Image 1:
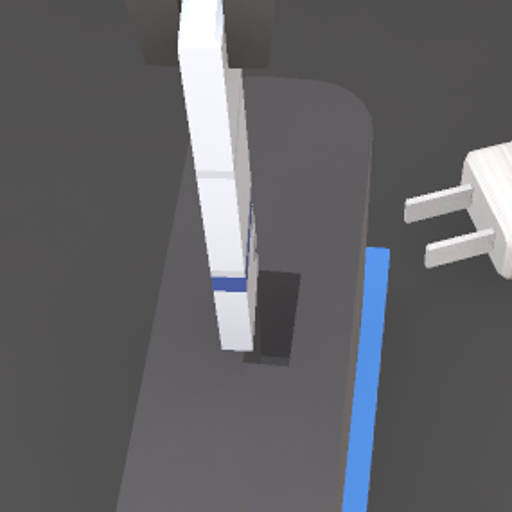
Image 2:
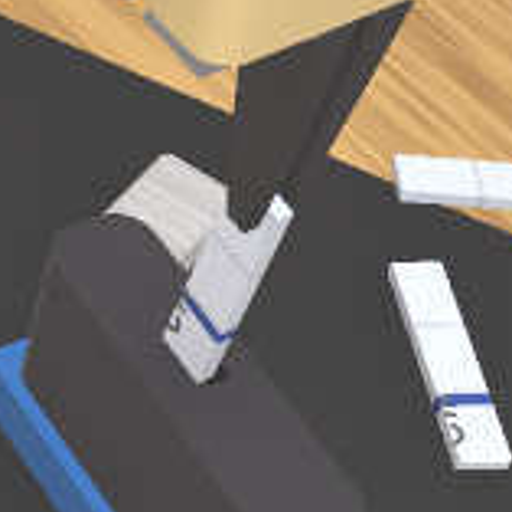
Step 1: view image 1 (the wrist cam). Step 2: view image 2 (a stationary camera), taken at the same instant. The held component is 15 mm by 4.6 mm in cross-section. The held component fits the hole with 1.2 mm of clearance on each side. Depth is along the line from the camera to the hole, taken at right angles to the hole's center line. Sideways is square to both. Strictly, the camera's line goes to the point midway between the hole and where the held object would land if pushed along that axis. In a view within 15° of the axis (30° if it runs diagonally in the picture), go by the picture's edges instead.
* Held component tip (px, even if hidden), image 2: (186, 358)
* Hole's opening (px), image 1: (272, 317)
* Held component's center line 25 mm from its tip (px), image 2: (212, 302)
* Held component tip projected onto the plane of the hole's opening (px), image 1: (241, 315)
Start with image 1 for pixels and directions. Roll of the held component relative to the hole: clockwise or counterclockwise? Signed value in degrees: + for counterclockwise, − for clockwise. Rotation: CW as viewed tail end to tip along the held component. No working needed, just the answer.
4
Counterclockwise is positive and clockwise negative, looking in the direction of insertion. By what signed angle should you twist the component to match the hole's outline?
-4°
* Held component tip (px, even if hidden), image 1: (240, 308)
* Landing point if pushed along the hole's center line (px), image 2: (184, 363)
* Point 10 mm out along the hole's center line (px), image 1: (271, 278)
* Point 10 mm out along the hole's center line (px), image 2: (208, 331)
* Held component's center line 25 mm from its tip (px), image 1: (230, 220)
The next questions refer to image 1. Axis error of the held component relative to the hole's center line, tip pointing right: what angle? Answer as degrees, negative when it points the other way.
1
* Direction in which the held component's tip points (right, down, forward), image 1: [0.01, 0.45, 0.90]
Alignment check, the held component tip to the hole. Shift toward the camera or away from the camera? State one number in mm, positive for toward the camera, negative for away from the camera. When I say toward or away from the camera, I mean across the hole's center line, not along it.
0.6
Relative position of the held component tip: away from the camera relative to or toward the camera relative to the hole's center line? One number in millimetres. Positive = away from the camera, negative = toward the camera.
0.6
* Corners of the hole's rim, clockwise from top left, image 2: (169, 335), (192, 327), (231, 377), (208, 386)
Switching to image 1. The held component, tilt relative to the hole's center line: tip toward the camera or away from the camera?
Away
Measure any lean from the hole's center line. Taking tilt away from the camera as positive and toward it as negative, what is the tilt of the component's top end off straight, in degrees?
-7°
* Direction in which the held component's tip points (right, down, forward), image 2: [-0.10, 0.64, 0.76]
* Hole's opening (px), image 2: (200, 356)
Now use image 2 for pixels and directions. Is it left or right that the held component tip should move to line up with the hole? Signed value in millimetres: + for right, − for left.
3.1
